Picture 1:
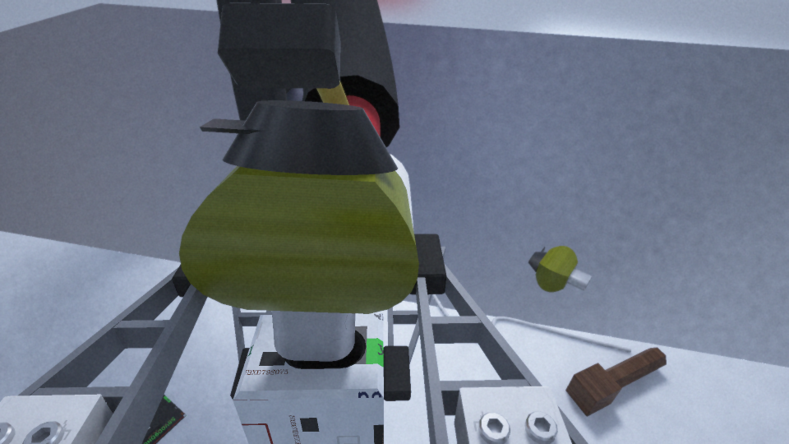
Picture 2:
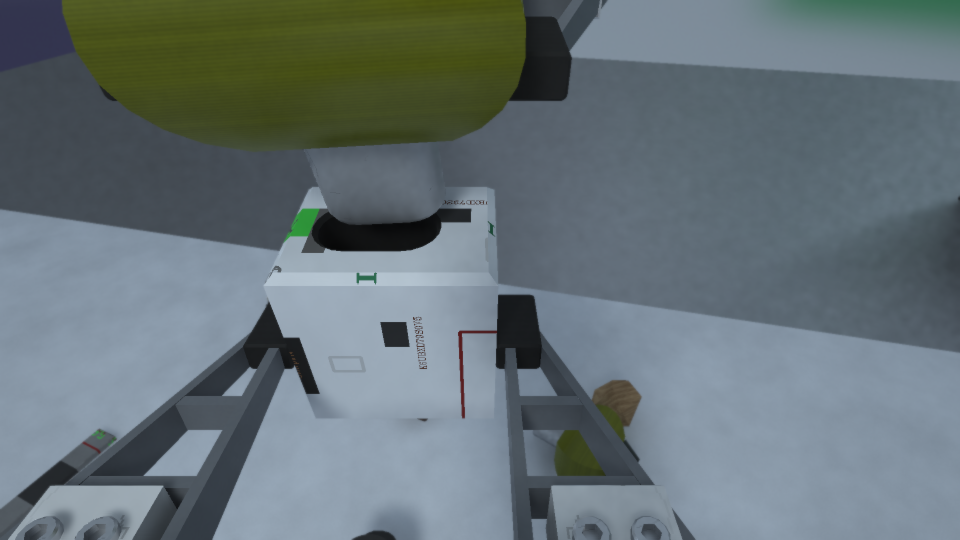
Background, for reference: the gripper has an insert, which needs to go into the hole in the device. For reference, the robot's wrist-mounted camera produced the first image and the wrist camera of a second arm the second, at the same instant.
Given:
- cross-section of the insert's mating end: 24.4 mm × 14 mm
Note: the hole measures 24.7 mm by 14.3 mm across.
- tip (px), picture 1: (314, 345)
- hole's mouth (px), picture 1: (324, 347)
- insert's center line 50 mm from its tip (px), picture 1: (312, 196)
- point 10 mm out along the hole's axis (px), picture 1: (321, 326)
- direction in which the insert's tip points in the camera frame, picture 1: [-0.07, 0.90, 0.43]
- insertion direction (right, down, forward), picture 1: [-0.01, 0.83, 0.56]
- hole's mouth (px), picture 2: (377, 226)
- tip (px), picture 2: (387, 200)
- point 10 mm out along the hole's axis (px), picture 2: (370, 185)
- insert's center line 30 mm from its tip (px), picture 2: (349, 60)
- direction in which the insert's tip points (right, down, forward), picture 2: [0.06, 0.64, 0.77]
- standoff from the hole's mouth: 4.5 mm
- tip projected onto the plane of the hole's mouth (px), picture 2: (390, 218)
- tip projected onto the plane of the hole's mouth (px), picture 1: (316, 354)

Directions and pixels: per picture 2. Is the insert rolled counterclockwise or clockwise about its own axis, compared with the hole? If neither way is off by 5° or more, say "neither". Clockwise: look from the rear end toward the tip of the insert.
neither

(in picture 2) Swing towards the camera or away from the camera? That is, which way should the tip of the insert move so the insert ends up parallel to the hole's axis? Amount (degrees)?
towards, 7.4°

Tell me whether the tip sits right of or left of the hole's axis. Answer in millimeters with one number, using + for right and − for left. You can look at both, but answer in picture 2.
2.9

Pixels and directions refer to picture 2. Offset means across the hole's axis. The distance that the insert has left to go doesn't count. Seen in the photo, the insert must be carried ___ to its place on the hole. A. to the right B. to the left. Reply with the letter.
B

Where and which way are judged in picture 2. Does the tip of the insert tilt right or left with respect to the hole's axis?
right

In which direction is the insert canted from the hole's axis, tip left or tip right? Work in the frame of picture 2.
right

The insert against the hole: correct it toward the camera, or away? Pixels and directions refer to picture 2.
toward the camera

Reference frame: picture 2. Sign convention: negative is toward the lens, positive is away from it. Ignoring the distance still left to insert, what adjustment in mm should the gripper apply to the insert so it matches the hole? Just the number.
-2.1

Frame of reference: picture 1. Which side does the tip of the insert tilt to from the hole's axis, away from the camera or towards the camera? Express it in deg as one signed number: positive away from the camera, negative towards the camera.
-7.5

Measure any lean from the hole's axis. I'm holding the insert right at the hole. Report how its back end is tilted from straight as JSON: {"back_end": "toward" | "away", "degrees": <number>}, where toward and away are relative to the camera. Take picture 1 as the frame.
{"back_end": "away", "degrees": 7.5}
